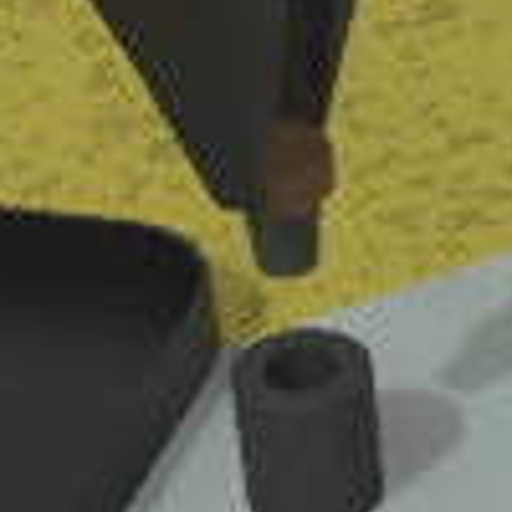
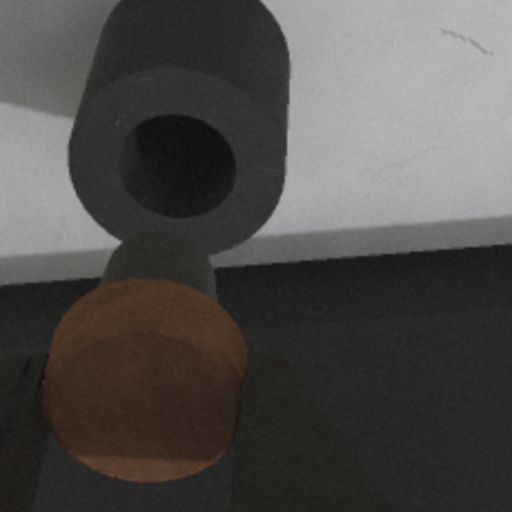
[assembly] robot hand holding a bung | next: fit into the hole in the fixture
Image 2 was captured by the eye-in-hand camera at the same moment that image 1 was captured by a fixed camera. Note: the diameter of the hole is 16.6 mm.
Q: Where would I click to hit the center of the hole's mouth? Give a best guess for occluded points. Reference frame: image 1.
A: (301, 368)
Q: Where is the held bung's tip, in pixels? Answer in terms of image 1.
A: (287, 259)
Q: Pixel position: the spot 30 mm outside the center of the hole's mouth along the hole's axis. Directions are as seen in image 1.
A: (286, 248)
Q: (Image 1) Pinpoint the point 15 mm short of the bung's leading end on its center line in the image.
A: (281, 198)
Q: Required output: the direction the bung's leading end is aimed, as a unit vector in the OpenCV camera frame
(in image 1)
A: [0.03, 0.76, 0.65]
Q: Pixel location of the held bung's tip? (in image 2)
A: (160, 277)
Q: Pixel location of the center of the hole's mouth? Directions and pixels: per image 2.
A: (177, 167)
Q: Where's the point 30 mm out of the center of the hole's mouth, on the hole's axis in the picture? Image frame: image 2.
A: (156, 288)
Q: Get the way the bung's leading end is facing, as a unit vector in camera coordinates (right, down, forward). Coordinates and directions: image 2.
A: [-0.06, -0.57, 0.82]
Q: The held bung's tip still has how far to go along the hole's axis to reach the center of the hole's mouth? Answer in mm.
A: 27 mm
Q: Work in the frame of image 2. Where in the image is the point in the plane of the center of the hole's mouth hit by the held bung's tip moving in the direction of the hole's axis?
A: (178, 167)
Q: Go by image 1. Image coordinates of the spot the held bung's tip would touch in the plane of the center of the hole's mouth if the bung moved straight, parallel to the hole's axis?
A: (300, 369)
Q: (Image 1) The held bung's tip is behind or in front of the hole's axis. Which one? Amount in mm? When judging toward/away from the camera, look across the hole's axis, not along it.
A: 0 mm
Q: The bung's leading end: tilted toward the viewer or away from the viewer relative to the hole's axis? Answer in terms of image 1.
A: away
